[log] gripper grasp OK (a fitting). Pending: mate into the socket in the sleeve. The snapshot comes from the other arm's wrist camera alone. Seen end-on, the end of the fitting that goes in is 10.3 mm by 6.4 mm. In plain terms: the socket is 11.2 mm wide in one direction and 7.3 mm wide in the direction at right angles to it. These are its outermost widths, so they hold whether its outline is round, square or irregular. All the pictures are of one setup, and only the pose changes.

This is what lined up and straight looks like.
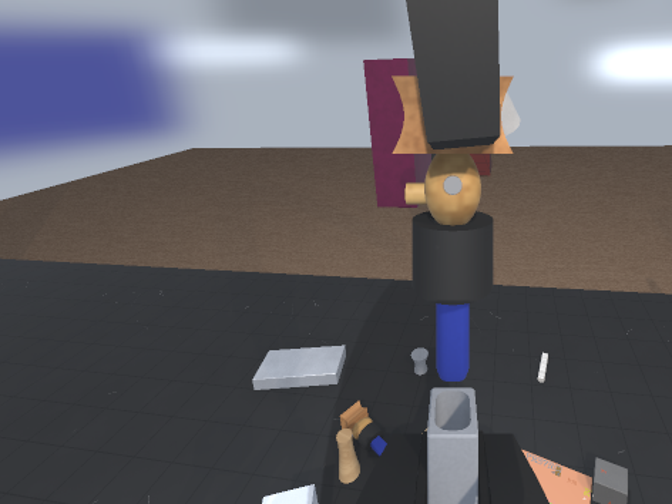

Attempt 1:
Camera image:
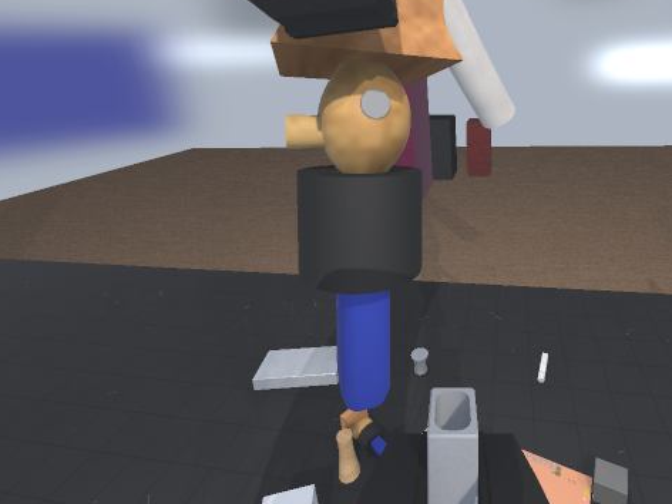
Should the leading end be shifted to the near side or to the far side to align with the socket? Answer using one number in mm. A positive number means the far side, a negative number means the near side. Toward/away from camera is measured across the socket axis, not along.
+21.6

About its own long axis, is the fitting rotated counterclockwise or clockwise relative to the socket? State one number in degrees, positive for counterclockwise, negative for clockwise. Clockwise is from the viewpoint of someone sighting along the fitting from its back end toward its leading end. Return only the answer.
+23

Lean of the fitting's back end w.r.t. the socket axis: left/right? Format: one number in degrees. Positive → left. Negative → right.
0

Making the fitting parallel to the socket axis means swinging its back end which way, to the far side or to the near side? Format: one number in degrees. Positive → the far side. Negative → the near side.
0

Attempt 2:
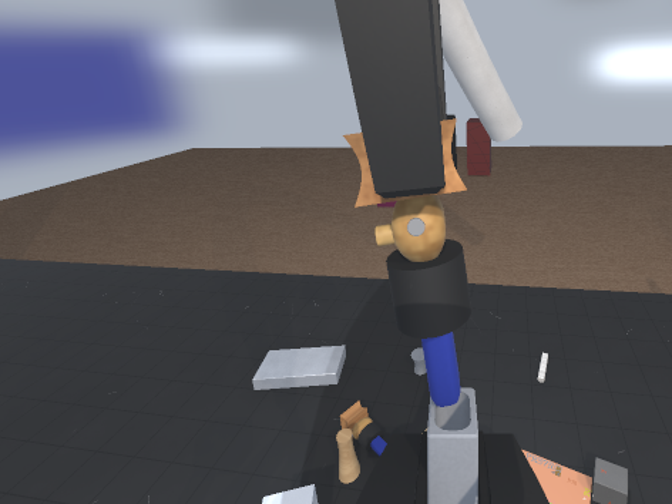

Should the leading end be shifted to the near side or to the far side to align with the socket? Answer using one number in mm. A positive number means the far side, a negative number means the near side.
-3.6

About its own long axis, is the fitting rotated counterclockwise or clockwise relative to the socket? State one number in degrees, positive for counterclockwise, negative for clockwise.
+2

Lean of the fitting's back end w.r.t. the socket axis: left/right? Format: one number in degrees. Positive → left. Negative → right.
+8

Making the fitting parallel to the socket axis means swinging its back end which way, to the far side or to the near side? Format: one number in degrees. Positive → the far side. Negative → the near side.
0

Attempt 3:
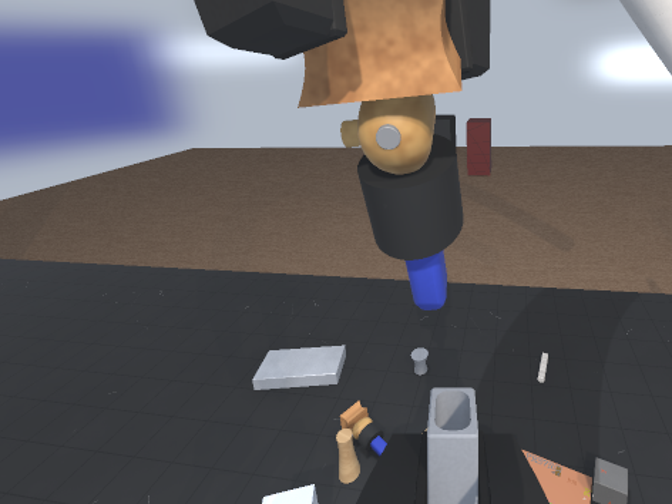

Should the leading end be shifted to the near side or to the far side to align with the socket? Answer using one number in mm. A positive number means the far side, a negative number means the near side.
-0.3

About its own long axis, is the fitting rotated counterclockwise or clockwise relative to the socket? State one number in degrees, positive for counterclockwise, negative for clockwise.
-2

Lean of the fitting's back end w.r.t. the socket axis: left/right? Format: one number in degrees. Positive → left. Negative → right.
+7

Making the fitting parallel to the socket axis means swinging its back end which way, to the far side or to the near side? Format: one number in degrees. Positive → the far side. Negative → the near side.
+24

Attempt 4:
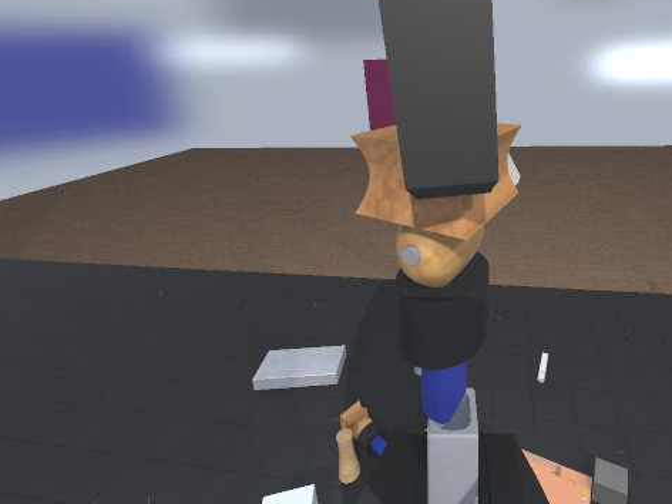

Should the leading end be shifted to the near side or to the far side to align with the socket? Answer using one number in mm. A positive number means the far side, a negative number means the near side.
0.0

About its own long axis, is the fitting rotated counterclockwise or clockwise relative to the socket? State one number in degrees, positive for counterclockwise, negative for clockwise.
-28

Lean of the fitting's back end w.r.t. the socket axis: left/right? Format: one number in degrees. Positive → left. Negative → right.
0

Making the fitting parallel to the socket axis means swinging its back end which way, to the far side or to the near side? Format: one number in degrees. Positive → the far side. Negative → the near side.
+11

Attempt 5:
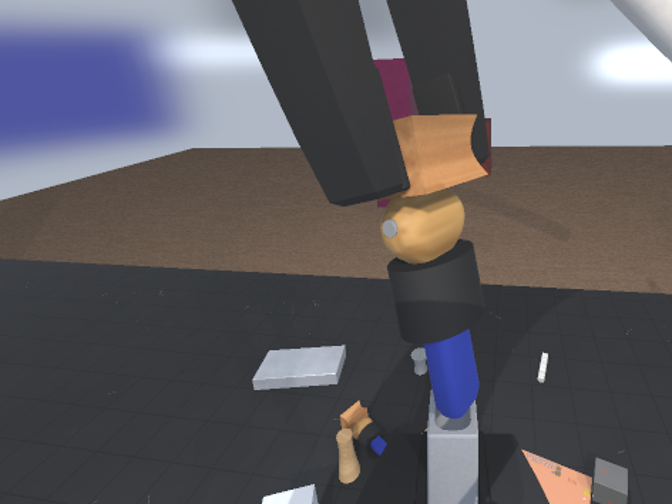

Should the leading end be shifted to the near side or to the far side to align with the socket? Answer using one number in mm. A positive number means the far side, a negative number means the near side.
+1.1

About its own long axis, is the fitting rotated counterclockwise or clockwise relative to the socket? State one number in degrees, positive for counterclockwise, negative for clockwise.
-32

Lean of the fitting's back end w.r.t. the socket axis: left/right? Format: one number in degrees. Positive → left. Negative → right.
+11

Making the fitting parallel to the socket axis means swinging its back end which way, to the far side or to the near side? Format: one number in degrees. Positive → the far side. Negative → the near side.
-2

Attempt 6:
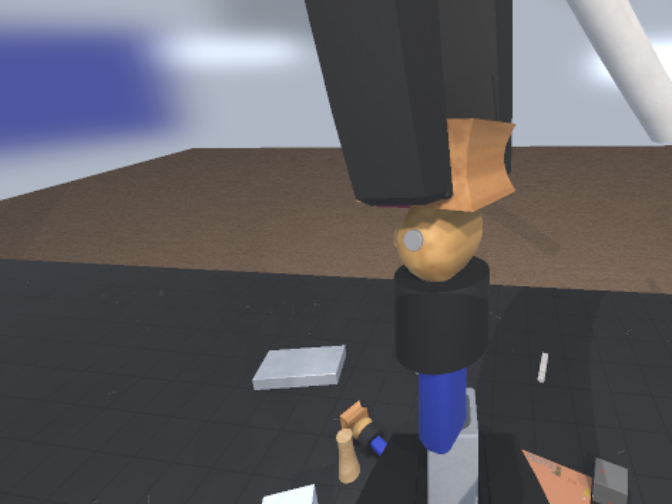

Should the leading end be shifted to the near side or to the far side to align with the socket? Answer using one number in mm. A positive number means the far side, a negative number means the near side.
+8.1

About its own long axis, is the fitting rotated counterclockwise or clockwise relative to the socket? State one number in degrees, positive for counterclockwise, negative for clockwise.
-25

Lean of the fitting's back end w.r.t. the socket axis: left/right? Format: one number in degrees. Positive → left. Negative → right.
0

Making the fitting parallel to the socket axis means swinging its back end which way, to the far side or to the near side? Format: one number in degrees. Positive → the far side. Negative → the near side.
0

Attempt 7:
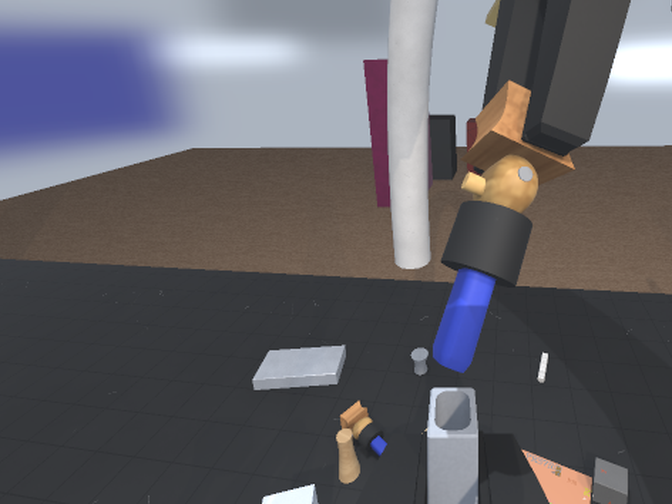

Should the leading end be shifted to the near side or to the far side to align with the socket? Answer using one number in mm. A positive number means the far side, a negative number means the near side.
+3.7

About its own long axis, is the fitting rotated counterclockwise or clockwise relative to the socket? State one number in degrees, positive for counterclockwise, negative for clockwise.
+12

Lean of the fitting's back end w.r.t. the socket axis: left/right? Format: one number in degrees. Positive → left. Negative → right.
-20

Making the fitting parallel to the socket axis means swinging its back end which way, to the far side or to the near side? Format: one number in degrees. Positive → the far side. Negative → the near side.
-26
